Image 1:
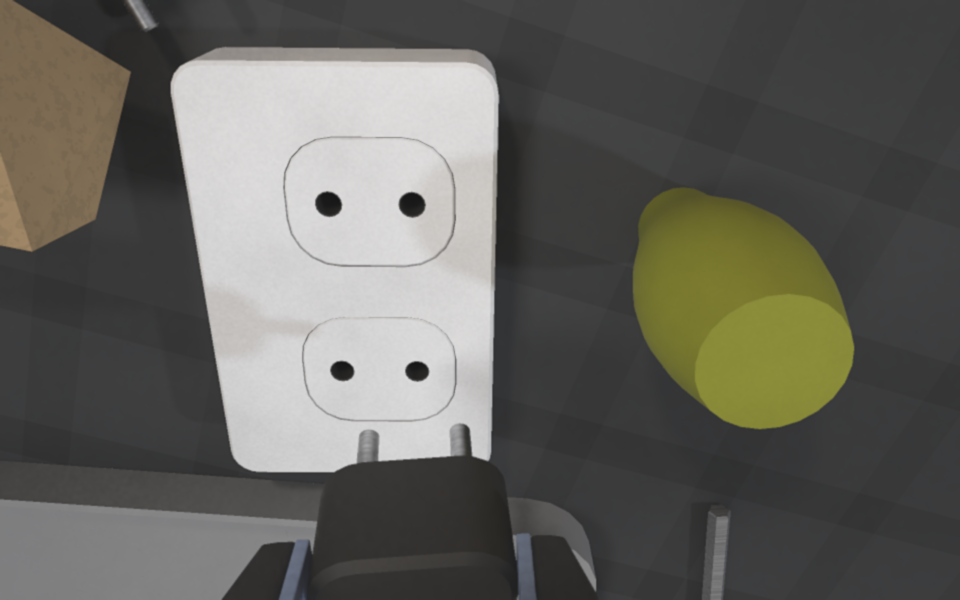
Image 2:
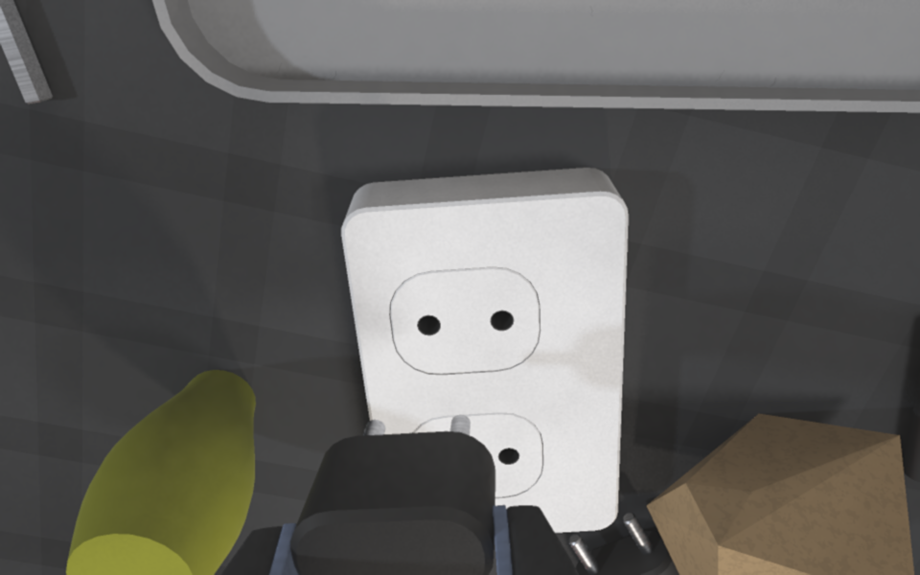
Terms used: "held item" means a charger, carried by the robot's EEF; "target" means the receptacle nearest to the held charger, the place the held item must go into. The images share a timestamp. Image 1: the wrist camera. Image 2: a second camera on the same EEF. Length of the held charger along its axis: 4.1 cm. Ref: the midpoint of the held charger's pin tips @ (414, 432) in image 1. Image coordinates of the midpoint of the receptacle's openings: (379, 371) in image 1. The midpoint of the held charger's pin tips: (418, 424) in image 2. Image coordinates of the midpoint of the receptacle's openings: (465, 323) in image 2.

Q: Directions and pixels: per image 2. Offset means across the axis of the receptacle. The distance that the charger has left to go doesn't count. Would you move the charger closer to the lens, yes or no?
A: Yes
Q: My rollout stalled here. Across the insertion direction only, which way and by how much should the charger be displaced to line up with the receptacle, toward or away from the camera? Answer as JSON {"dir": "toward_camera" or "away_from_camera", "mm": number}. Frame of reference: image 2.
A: {"dir": "toward_camera", "mm": 7.0}
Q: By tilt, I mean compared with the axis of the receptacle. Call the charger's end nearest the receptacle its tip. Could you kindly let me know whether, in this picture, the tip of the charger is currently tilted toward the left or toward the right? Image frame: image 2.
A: The tip is tilted toward the right.
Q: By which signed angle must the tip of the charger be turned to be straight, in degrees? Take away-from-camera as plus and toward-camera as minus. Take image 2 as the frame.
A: -4°
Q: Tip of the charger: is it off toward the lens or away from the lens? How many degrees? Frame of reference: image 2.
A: Away from the lens, 4°
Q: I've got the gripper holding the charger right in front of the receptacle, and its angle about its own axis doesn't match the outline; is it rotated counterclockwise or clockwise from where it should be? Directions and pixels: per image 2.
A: It's rotated 2° counterclockwise from where it should be.
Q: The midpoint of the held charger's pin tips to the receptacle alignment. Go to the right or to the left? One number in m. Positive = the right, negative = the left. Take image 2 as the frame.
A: 0.0107
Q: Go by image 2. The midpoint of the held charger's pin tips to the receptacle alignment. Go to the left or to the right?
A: Right
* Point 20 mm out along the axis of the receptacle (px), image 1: (370, 417)
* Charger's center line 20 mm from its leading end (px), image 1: (414, 504)
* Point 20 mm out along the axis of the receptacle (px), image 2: (466, 365)
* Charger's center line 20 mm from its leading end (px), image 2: (406, 481)
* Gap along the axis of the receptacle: 0.0334 m
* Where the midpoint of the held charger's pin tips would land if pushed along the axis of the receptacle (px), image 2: (423, 345)
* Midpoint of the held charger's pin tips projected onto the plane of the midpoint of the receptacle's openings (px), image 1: (423, 351)
